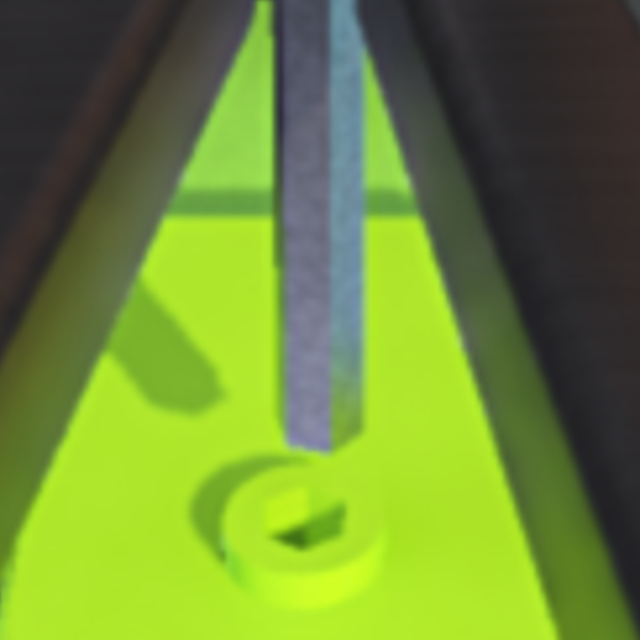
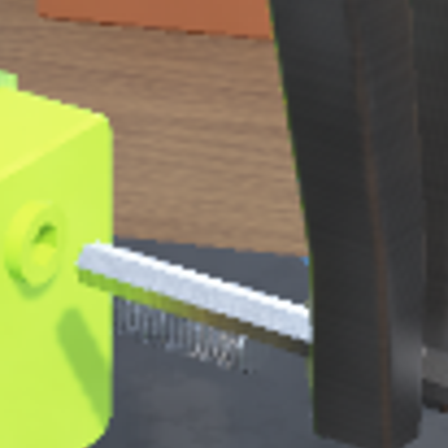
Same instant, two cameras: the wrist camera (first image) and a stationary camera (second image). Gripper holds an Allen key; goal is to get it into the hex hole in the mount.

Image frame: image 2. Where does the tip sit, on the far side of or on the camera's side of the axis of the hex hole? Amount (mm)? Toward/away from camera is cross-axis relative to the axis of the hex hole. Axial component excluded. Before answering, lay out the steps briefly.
Image 2: tip at (86, 261), hex hole at (44, 244)
Image 1: tip at (319, 429), hex hole at (303, 518)
Let g be the gap along the axis, d the offset away from image 2's camera, and s the offset downward in image 2
s ≈ 0.4 mm
In image 2 it looks 5.3 mm out along the axis: 0.85 g + 0.52 d = 5.3
In image 1 it looks 1.1 mm across the axis (right is positive): -0.82 d + 0.57 s = 1.1
Solving: g = 6.9 mm, d = -1.1 mm
So: 1.1 mm to the camera's side
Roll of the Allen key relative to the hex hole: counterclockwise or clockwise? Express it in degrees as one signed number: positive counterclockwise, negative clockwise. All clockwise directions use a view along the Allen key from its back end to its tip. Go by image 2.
16
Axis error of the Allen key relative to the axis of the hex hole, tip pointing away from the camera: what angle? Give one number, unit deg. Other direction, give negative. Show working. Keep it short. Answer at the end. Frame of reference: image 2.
Tip at (86, 261)
30 mm back along its center line: (301, 331)
If it were straight, that would be at (303, 329)
The difference has a component of 2.1 px towards the camera
At about 4.15 px/mm, that's 2.1 / 4.15 = 0.5 mm
Its back end leans asin(0.5 / 30) = 1° that way, so its tip points away from the camera
So: 1
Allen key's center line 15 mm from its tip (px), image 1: (319, 218)
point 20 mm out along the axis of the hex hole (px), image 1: (295, 243)
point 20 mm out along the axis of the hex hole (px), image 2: (185, 288)
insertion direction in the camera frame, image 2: [-0.81, -0.25, 0.53]
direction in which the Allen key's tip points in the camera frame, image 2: [-0.80, -0.26, 0.54]
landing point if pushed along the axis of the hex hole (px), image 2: (38, 247)
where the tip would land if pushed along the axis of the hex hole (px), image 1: (322, 520)
